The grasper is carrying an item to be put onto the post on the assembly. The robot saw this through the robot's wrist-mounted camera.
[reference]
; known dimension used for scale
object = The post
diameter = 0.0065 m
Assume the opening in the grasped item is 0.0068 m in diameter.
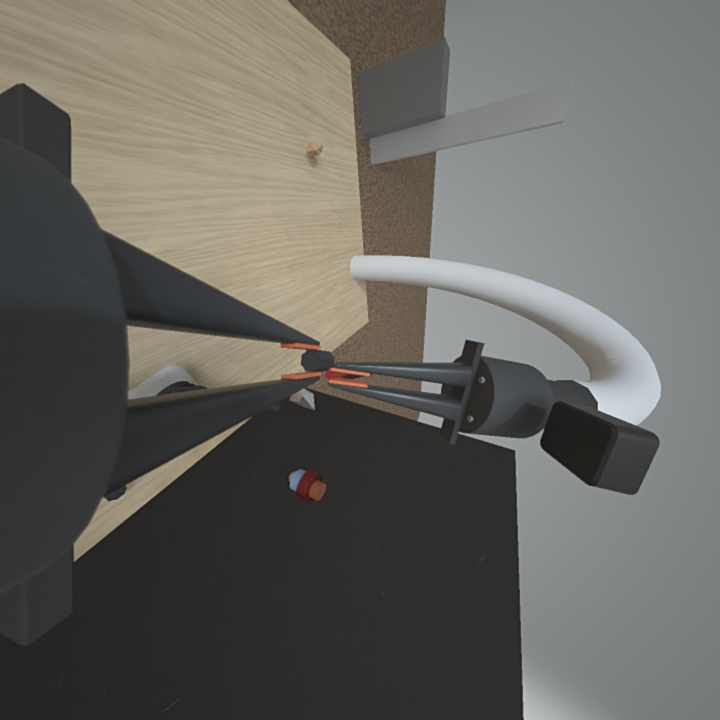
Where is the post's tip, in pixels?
(328, 374)
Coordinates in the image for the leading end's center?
(325, 360)
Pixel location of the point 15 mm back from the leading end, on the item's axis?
(314, 360)
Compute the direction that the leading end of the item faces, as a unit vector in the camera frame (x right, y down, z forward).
[0.32, 0.00, 0.95]
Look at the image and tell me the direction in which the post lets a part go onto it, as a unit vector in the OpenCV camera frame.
[0.30, 0.00, 0.95]
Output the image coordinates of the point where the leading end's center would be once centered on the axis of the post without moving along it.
(326, 375)
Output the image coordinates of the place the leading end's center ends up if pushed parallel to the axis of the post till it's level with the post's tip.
(327, 360)
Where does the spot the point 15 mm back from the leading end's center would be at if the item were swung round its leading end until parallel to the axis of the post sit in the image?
(315, 360)
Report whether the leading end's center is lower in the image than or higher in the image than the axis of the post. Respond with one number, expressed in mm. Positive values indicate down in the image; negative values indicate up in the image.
-11
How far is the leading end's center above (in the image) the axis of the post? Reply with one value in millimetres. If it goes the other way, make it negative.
11
